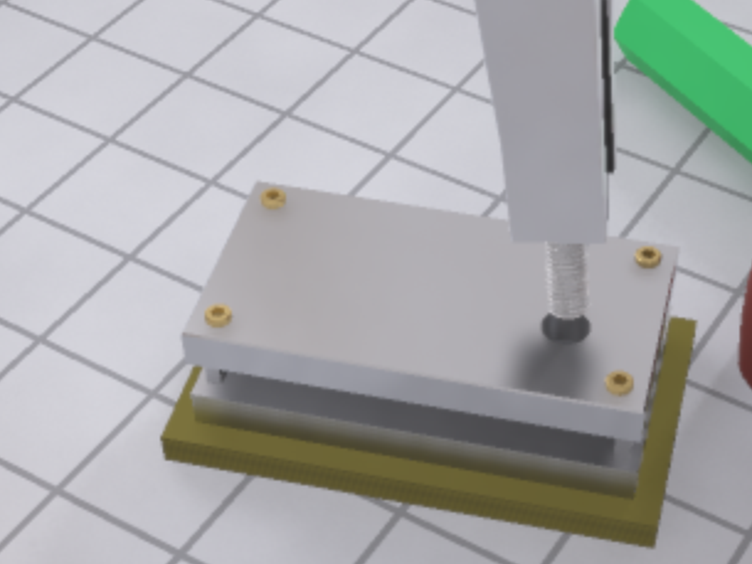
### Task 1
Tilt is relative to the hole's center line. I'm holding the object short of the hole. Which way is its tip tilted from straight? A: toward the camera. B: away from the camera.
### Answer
A
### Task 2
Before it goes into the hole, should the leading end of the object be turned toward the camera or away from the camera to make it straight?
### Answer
away
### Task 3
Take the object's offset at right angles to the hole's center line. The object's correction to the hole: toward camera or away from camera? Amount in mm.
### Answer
Toward camera, 3.5 mm.
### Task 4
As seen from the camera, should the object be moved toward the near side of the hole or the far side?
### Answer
near
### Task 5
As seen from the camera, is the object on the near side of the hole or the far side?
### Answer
far
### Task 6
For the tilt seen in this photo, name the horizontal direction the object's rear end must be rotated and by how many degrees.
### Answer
Right, 4°
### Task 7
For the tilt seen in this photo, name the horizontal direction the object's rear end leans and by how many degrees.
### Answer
Left, 4°
